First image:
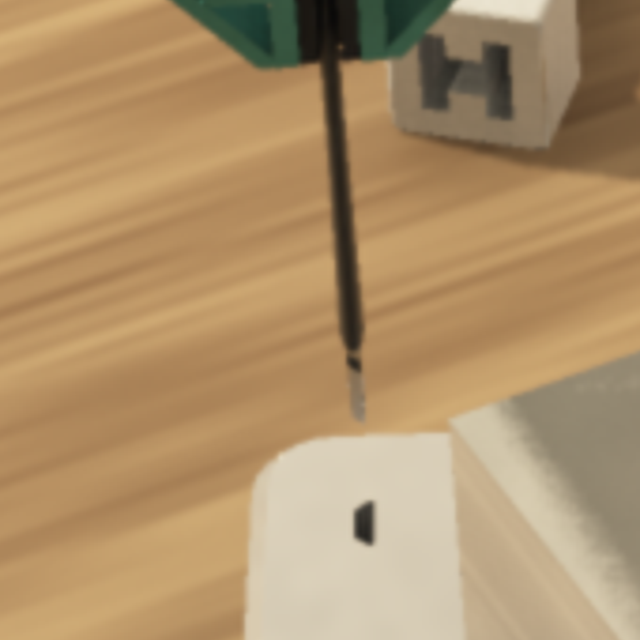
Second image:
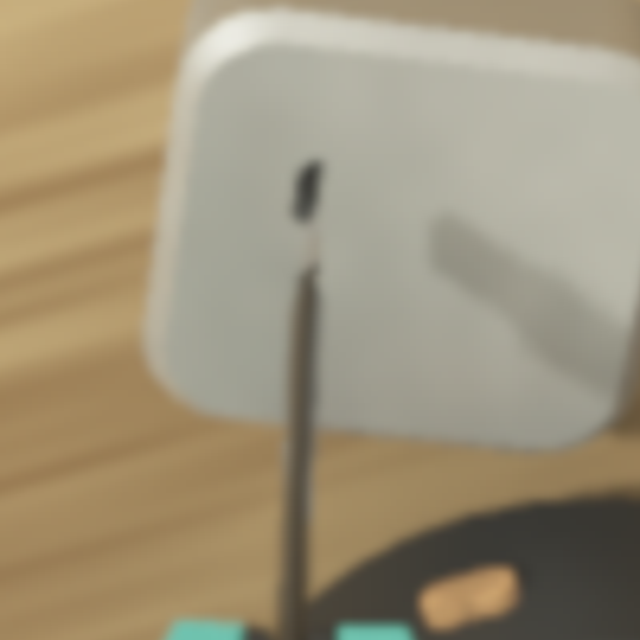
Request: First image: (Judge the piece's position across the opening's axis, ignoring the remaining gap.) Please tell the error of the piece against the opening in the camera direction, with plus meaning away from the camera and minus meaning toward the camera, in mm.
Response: +2.5 mm

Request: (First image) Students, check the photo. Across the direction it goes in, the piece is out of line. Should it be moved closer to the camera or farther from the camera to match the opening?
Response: Closer
